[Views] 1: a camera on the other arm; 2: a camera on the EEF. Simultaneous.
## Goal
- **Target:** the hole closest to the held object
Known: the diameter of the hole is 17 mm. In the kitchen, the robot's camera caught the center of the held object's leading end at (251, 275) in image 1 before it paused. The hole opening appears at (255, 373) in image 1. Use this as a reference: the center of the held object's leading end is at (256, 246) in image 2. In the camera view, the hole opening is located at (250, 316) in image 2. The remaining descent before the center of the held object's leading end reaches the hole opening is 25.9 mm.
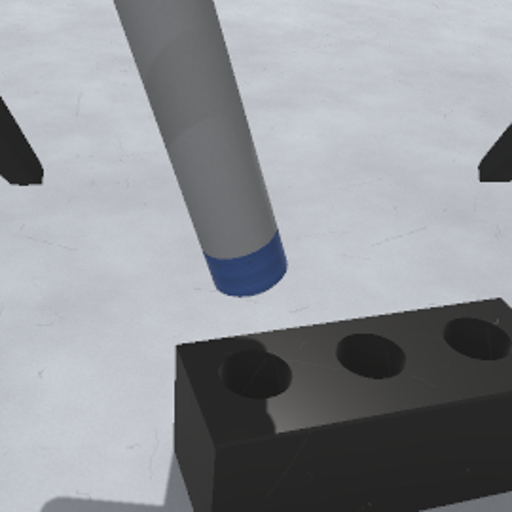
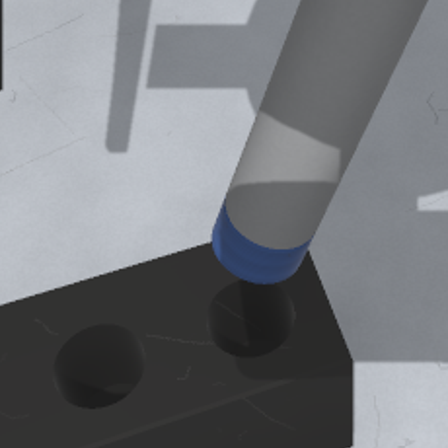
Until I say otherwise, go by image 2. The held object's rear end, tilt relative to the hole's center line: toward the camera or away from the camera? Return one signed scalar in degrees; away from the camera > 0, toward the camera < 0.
0
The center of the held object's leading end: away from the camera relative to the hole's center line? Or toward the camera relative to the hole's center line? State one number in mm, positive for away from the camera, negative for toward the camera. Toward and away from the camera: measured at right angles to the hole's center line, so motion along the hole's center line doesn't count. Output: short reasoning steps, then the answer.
Image 2: leading end at (256, 246), hole at (250, 316)
Image 1: leading end at (251, 275), hole at (255, 373)
Let g be the gap along the axis, d the offset away from image 2's camera, and s the offset to the right in image 2
s ≈ 2.6 mm
In image 2 it looks 11.5 mm out along the axis: 0.52 g + 0.86 d - 0.01 s = 11.5
In image 1 it looks 20.6 mm out along the axis: 0.76 g - 0.64 d - 0.13 s = 20.6
Solving: g = 25.7 mm, d = -2.2 mm
=> -2.2
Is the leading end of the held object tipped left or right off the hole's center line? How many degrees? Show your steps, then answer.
Leading end at (256, 246)
50 mm back along its center line: (344, 43)
If it were straight, that would be at (233, 44)
The difference has a component of 111.3 px right
At about 6.97 px/mm, that's 111.3 / 6.97 = 16.0 mm
Its rear end leans asin(16.0 / 50) = 19° that way, so its leading end points left
=> Left, 19°
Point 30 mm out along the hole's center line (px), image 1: (266, 264)
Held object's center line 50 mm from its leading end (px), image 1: (181, 57)
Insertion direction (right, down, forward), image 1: [-0.04, 0.84, 0.55]
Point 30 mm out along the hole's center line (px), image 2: (238, 224)
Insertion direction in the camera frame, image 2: [0.02, 0.72, 0.70]
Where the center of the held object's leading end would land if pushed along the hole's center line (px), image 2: (265, 324)
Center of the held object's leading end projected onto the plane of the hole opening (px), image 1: (243, 367)
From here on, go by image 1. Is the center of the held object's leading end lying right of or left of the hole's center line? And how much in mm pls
Left, 2.9 mm
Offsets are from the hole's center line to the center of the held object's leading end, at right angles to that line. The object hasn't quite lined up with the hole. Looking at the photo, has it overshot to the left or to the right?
It has overshot to the left.
